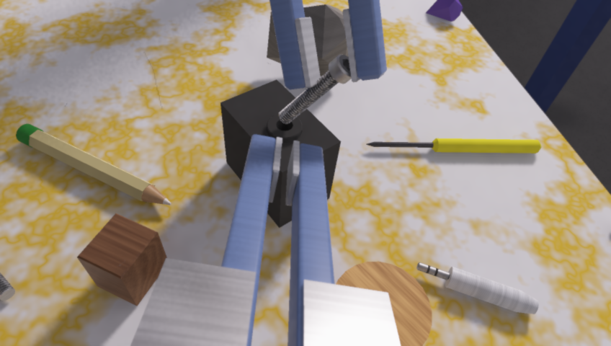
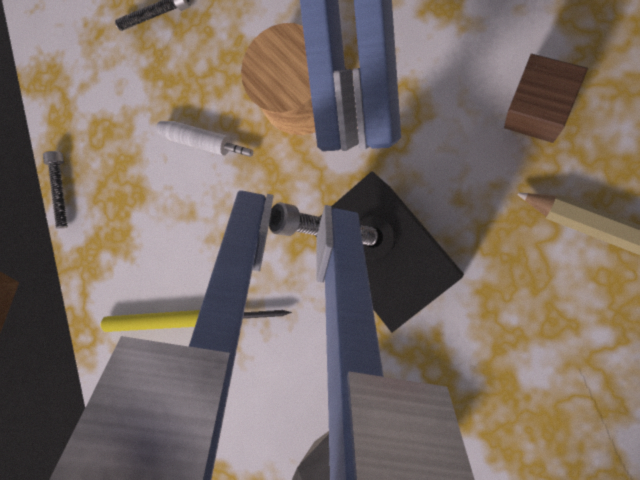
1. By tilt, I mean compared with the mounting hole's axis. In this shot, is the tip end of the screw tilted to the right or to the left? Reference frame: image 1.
It's tilted to the left.
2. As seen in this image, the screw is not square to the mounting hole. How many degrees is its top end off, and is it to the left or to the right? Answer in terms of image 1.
33 degrees, to the right
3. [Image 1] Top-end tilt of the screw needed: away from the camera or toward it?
The top end needs tilting 9° away from the camera.
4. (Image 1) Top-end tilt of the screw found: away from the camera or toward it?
The top end is tilted 9° toward the camera.
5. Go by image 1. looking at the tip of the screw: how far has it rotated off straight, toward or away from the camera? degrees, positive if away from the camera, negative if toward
+9°
